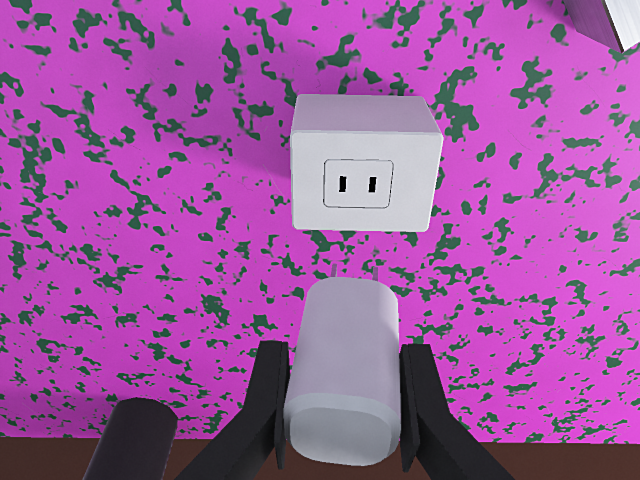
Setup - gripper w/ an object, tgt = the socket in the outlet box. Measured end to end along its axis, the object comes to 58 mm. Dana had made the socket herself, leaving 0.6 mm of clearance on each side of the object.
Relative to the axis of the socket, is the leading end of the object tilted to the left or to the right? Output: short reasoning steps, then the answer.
Leading end at [354, 272]
50 mm back along its center line: [342, 408]
If it were straight, that would be at [364, 408]
The difference has a component of 21.9 px to the left
At about 4.36 px/mm, that's 21.9 / 4.36 = 5.0 mm
Its rear end leans asin(5.0 / 50) = 6° that way, so its leading end points to the right
Answer: right

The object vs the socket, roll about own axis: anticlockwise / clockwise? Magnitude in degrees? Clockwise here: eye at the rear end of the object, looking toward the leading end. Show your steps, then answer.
Across its leading end, its midline runs from [332, 270] to [377, 274]
Matched to the socket, that would run from [332, 270] to [377, 274]
So it's rolled about 0°
Answer: 0°

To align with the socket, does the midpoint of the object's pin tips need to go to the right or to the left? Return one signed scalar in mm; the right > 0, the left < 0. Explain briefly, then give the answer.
Leading end at [354, 272], socket at [357, 184]
Gap along the axis ≈ 63.7 mm
Pushed straight in, it lands at [348, 179]
Its miss has a component of 9.0 px to the left
Scale that way ≈ 2.35 px/mm
Offset = 9.0 / 2.35 = 3.8 mm
Answer: +3.8

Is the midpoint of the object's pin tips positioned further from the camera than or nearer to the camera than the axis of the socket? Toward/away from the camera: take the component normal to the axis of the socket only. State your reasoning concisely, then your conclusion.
Leading end at [354, 272], socket at [357, 184]
Gap along the axis ≈ 63.7 mm
Pushed straight in, it lands at [348, 179]
Its miss has a component of 6.2 px nearer to the camera
Scale that way ≈ 2.09 px/mm
Offset = 6.2 / 2.09 = 3.0 mm
Answer: nearer
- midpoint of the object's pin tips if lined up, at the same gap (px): [367, 278]
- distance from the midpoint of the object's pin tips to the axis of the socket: 4.8 mm
